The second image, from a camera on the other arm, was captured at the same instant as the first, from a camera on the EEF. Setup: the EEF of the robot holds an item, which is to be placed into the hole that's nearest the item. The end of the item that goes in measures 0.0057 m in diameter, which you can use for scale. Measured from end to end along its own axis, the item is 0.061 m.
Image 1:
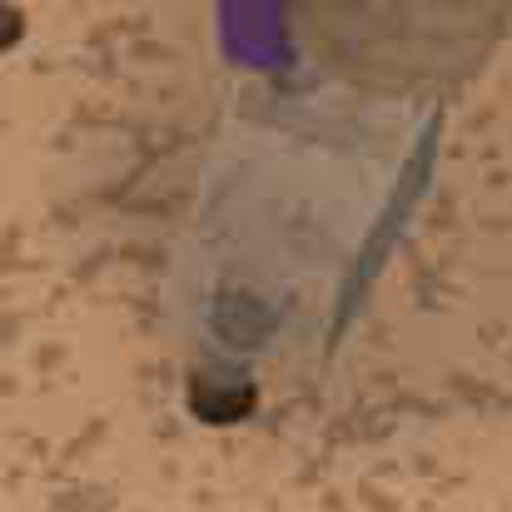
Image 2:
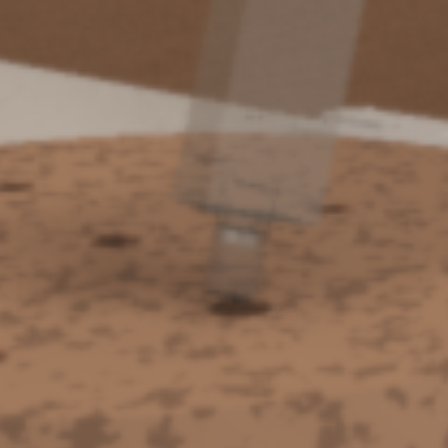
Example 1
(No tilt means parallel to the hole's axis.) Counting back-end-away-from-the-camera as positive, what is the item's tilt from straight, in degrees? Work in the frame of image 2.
9 degrees
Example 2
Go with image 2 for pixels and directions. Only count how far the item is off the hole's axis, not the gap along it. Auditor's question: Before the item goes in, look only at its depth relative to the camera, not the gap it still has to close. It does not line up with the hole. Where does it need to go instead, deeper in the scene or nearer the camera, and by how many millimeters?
Nearer the camera, 2.0 mm
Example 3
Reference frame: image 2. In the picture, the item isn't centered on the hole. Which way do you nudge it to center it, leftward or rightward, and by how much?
Rightward, 1.1 mm
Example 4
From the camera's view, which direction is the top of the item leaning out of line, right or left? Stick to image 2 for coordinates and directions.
Right
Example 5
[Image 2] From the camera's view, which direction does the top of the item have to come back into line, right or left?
Left
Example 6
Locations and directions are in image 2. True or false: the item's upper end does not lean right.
false
